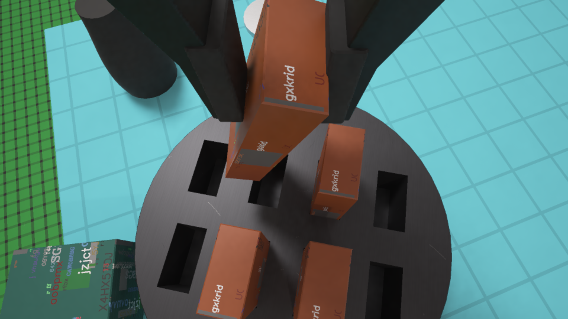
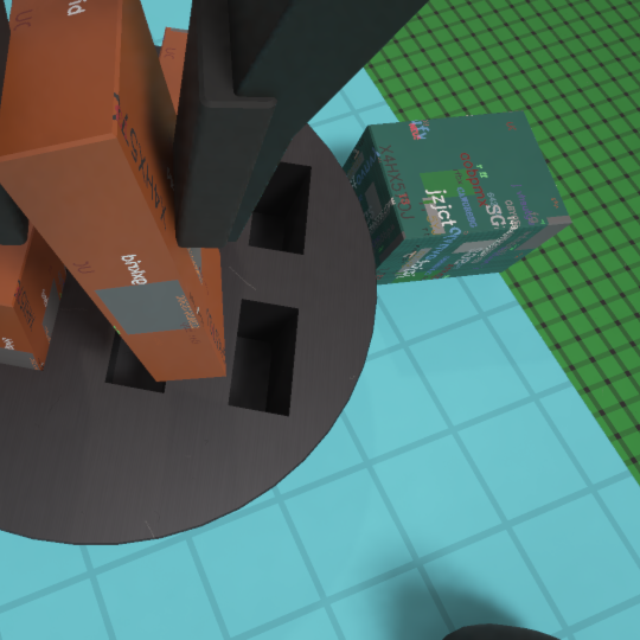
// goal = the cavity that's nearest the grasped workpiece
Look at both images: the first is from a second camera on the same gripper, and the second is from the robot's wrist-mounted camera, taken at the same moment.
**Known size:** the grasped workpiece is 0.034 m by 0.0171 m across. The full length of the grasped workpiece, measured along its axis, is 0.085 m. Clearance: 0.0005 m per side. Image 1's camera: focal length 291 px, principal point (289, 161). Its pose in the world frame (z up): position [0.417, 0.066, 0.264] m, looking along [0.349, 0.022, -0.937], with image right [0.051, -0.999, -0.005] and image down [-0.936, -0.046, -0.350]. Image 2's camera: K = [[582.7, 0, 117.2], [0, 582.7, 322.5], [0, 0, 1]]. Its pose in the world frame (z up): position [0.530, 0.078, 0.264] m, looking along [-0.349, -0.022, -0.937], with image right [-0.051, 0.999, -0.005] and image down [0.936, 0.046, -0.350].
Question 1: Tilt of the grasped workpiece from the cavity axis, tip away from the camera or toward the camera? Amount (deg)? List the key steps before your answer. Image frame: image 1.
Tip at (244, 147)
50 mm back along its center line: (266, 106)
If it were straight, that would be at (224, 93)
The difference has a component of 20.6 px toward the camera
At about 2.37 px/mm, that's 20.6 / 2.37 = 8.7 mm
Its back end leans asin(8.7 / 50) = 10° that way, so its tip points away from the camera
=> away, 10°

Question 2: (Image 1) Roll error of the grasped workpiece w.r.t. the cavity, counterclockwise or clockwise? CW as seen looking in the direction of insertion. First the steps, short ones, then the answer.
Across its tip, its midline runs from (229, 145) to (260, 149)
Matched to the cavity, that would run from (229, 143) to (259, 152)
So it's rolled about 10° counterclockwise
=> counterclockwise

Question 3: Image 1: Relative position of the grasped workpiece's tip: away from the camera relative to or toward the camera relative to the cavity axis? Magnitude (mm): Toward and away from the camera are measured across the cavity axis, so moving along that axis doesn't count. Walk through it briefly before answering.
Image 1: tip at (244, 147), cavity at (268, 177)
Image 2: tip at (189, 316), cavity at (144, 334)
Let g be the gap along the axis, d the offset away from image 1's camera, and s the offset to the right in image 1
s ≈ -7.7 mm
In image 1 it looks 18.2 mm out along the axis: 0.3 g + 0.95 d + 0.07 s = 18.2
In image 2 it looks 5.8 mm out along the axis: 0.33 g - 0.85 d - 0.41 s = 5.8
Solving: g = 32.4 mm, d = 9.5 mm
=> away, 9.5 mm

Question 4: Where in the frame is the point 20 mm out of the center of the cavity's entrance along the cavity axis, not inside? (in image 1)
(266, 167)

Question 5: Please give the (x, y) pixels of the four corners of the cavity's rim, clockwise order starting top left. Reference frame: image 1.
(260, 149), (288, 154), (277, 208), (247, 202)

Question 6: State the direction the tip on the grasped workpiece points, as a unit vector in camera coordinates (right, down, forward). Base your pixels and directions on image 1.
[-0.30, 0.26, 0.92]

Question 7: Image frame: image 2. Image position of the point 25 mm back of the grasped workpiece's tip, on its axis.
(166, 269)

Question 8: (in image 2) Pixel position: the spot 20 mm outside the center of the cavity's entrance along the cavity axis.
(147, 310)

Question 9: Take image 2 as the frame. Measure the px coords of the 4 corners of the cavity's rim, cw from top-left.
(126, 278), (181, 288), (164, 393), (104, 382)

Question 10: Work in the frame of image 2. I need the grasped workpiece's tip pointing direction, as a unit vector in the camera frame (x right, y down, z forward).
[0.31, 0.41, 0.86]

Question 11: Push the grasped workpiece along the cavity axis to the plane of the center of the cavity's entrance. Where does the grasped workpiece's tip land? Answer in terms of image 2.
(178, 354)

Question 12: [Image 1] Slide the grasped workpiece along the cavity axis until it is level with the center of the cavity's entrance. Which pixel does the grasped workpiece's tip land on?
(252, 167)

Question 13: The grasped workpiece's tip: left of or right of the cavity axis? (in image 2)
right

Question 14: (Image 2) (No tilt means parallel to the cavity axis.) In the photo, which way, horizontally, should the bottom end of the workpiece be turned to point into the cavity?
Left
